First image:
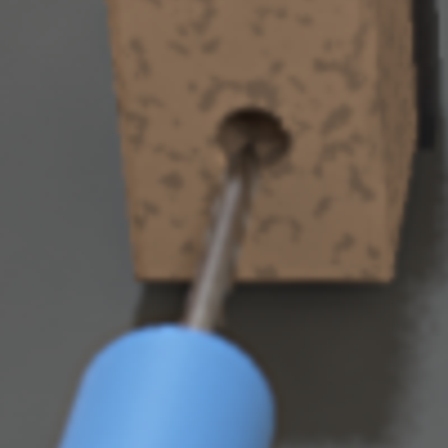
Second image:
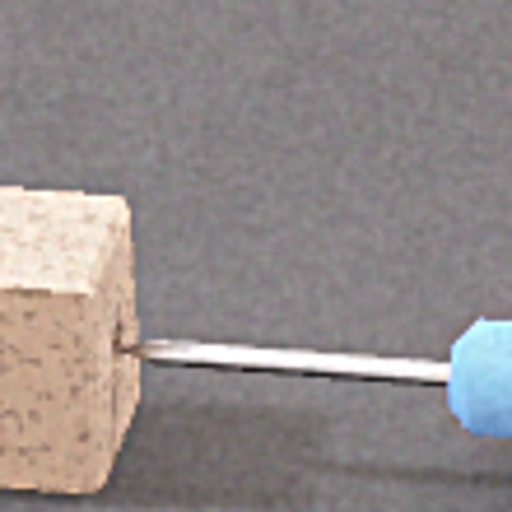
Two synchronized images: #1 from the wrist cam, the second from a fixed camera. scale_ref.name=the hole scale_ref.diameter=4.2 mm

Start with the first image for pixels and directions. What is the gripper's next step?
It's lined up and straight, so push it straight in.
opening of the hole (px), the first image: (252, 142)
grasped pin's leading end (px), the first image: (250, 143)
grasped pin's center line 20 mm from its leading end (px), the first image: (206, 304)
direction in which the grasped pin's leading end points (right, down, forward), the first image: [0.00, -0.51, 0.86]
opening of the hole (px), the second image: (118, 348)
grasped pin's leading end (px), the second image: (119, 349)
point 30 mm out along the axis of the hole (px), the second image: (458, 375)
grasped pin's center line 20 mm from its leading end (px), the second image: (346, 366)
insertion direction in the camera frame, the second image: [-0.99, -0.08, 0.09]
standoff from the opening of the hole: 0.2 mm
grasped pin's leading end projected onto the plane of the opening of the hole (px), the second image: (117, 349)
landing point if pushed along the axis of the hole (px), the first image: (251, 142)
